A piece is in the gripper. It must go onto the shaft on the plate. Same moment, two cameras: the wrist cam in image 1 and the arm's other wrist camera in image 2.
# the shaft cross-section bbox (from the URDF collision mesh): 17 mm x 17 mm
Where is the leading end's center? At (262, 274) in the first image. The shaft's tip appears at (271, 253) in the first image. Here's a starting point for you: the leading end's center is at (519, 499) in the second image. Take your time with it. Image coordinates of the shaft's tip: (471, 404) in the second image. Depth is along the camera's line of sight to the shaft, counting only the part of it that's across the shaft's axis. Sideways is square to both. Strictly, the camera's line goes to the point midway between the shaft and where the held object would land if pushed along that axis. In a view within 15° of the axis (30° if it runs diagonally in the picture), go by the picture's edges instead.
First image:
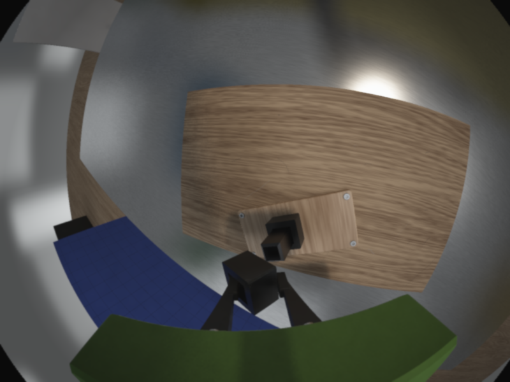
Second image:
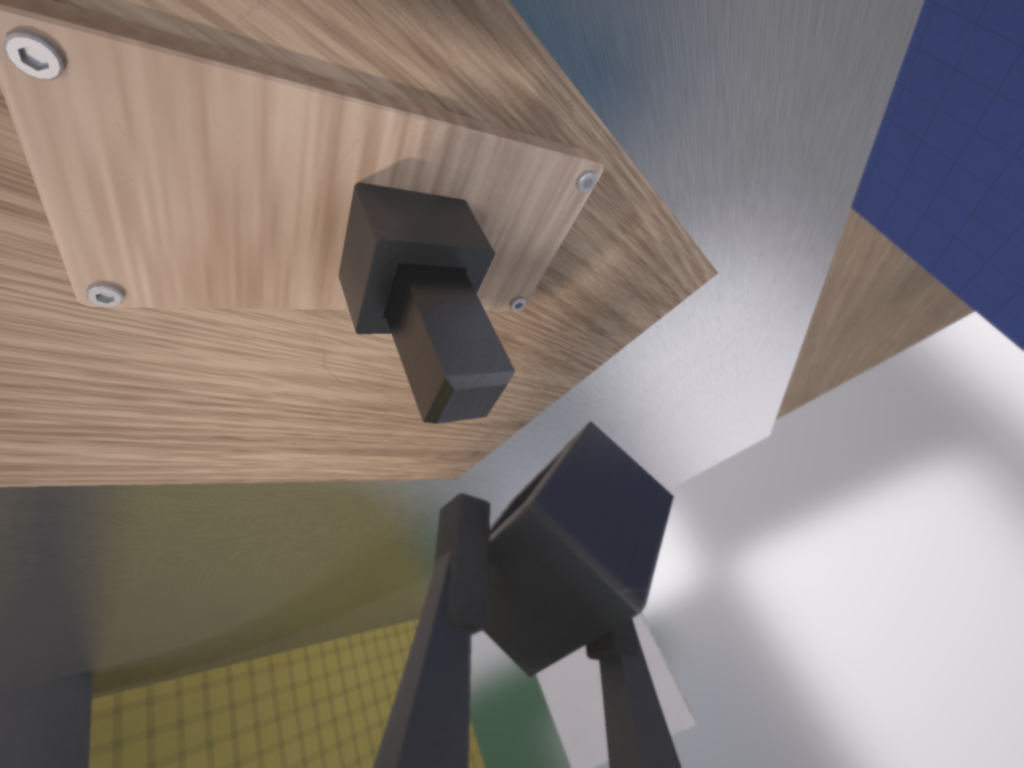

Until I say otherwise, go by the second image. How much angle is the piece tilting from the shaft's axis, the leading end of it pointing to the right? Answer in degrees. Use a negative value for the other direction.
-23
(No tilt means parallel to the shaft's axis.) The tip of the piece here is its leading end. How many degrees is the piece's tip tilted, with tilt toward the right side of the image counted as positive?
-23°
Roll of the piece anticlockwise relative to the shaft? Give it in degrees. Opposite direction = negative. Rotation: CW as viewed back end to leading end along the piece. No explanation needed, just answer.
-12
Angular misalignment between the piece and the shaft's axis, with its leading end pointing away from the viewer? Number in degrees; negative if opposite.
-18
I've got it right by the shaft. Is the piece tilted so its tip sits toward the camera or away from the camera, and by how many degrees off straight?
Tip toward the camera, 18°
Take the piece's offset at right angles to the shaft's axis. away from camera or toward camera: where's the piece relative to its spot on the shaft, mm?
toward camera, 3.6 mm
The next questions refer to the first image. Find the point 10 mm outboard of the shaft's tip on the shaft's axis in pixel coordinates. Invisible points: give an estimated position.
(267, 260)
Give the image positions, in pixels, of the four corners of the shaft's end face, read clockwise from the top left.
(262, 247), (277, 246), (281, 260), (266, 261)
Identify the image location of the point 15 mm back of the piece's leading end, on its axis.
(245, 284)
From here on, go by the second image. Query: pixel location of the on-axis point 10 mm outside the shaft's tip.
(488, 442)
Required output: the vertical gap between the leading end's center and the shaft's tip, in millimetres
24.8 mm
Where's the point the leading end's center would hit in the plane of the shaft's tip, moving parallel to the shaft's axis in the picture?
(474, 394)
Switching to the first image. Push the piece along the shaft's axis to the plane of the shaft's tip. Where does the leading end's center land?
(273, 257)
